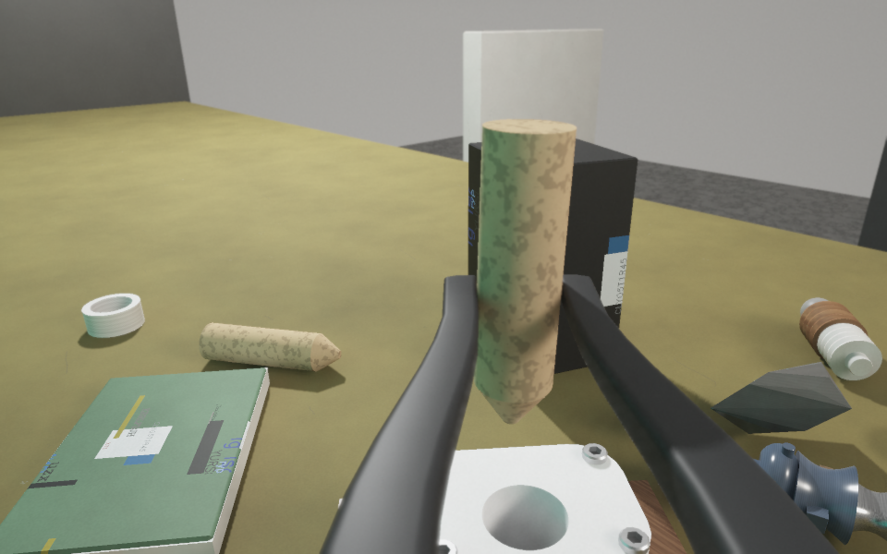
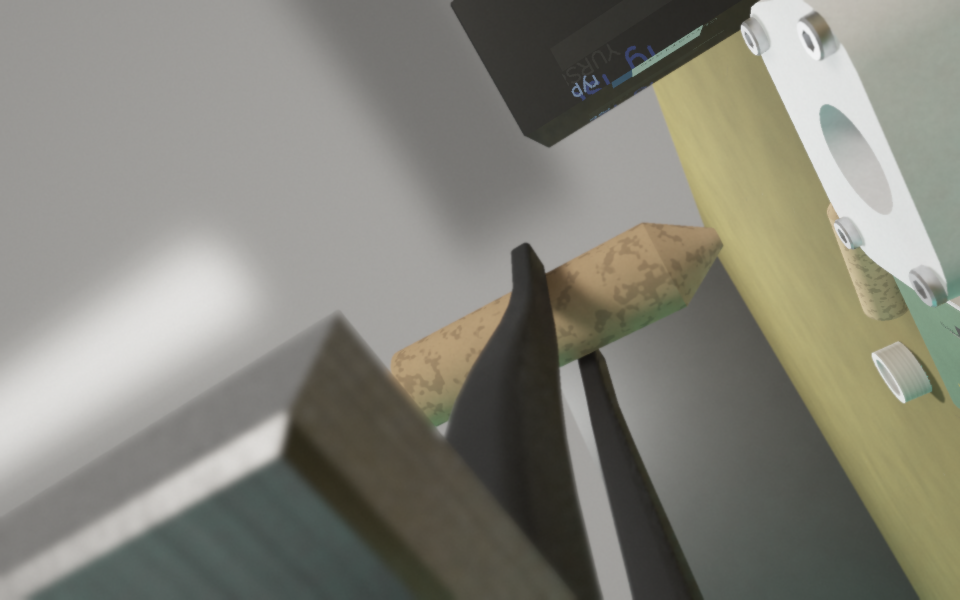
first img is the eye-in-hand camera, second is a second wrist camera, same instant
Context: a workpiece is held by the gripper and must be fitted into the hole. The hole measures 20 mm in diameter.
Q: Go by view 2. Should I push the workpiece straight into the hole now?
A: Not yet. Move the workpiece 6.6 mm nearer to the camera. Then slide it straight in.
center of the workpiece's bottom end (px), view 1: [510, 419]
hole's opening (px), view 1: [525, 515]
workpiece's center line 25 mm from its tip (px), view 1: [516, 320]
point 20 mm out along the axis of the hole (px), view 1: [528, 445]
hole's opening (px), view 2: [854, 159]
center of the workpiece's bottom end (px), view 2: [718, 236]
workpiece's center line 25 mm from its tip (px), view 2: [592, 300]
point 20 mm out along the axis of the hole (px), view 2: [734, 223]
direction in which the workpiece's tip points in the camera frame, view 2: [0.85, -0.45, -0.27]
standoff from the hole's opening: 22.7 mm
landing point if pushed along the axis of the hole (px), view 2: [846, 169]
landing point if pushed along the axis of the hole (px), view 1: [507, 497]
